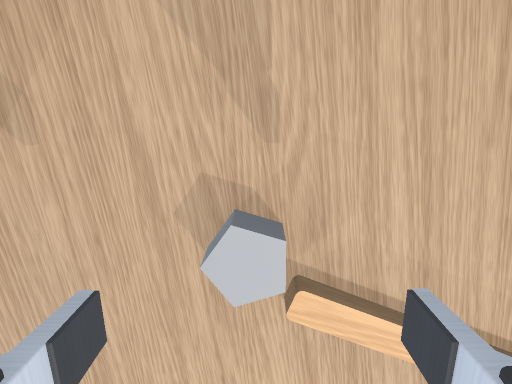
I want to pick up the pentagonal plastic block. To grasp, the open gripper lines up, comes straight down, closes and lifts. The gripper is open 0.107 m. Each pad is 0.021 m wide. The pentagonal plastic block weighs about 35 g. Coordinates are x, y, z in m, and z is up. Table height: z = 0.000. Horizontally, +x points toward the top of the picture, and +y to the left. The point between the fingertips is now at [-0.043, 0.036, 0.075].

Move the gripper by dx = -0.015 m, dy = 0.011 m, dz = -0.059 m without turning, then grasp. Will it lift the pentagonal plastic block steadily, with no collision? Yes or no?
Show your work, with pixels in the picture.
Open fingertips: [139, 270] and [330, 269]
Their height above the table: 0.015 m
Way in: clear.
The fingers overlap it by 0.011 m from their tips.
Width at the pads: 0.044 m
Once gripped, the pads press on it head-on.
Weight: about 35 g
Center of mass: [248, 256], 0.008 m horizontally from the middle of where it's gripped
The pads can hold that.
Answer: Yes
